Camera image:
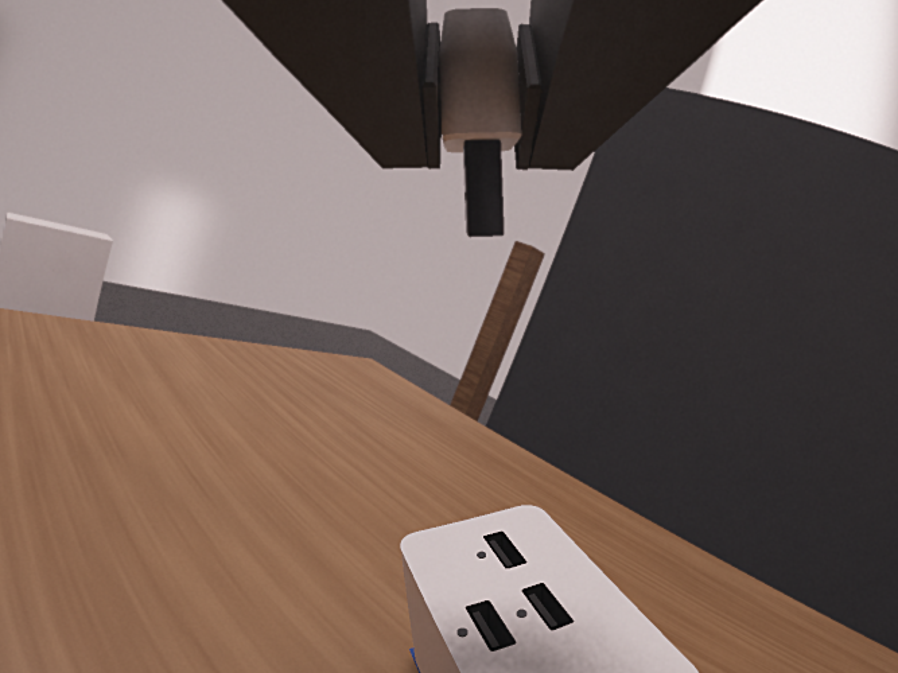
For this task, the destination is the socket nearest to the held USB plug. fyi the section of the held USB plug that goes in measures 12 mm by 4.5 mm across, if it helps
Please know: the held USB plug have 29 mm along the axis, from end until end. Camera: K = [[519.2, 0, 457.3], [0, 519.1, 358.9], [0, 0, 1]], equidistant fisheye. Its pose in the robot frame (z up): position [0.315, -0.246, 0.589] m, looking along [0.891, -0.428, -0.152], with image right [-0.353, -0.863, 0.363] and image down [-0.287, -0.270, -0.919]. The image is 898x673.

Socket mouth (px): (489, 624)
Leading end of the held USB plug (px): (483, 235)
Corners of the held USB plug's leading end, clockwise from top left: (465, 234), (497, 233), (504, 236), (467, 237)
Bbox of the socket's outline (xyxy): [464, 599, 517, 652]
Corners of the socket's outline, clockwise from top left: (464, 606), (489, 599), (517, 643), (490, 652)
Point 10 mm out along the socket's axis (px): (490, 586)
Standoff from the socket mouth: 67.4 mm
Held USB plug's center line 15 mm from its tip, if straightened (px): (480, 122)
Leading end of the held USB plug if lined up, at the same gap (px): (485, 237)
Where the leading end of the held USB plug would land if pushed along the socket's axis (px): (488, 613)
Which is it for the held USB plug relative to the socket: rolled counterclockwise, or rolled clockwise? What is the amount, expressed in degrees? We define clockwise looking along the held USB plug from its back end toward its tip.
21° clockwise
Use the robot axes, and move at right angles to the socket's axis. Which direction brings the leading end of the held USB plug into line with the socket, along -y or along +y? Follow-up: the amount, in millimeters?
0.8 mm +y
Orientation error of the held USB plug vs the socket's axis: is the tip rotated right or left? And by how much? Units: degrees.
0°
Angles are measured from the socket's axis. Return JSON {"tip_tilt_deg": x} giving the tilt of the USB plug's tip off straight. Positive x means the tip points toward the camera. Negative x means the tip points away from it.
{"tip_tilt_deg": 3}
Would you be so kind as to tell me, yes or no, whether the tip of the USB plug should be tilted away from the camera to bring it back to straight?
Yes
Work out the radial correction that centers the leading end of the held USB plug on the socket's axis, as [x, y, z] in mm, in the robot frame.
[-2.7, 0.8, -0.4]
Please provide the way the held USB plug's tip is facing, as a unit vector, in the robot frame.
[-0.05, -0.41, -0.91]
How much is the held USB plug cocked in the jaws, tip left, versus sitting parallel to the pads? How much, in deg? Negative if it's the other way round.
-2
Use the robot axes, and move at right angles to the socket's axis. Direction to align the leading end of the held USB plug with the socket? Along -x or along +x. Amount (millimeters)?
2.7 mm -x
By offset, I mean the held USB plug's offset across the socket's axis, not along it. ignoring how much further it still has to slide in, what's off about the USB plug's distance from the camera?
it's too far
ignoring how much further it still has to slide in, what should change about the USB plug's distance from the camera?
make it closer
